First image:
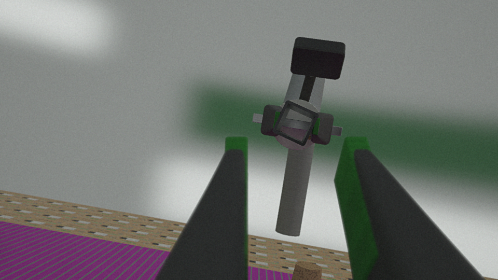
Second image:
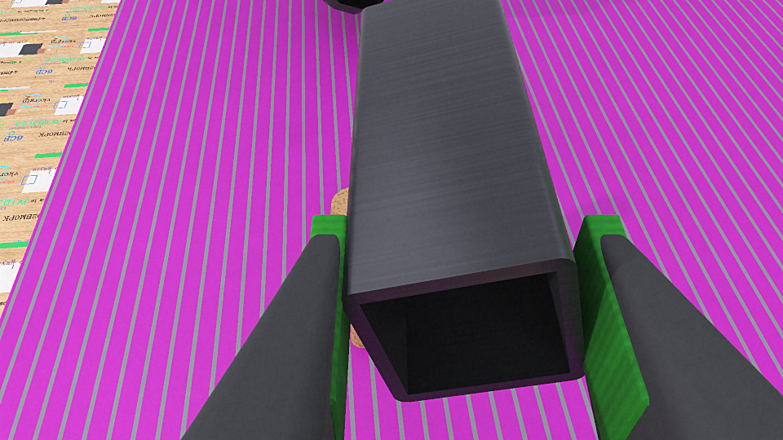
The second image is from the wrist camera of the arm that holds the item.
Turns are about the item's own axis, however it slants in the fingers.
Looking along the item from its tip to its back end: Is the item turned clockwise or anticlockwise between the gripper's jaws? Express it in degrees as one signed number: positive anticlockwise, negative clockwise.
-16
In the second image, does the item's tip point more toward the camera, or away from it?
away
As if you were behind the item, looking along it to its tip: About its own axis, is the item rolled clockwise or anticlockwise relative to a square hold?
anticlockwise
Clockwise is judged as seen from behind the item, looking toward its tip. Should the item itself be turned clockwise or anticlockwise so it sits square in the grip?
clockwise
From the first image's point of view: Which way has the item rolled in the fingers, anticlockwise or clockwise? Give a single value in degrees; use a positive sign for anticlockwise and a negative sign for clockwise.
-16
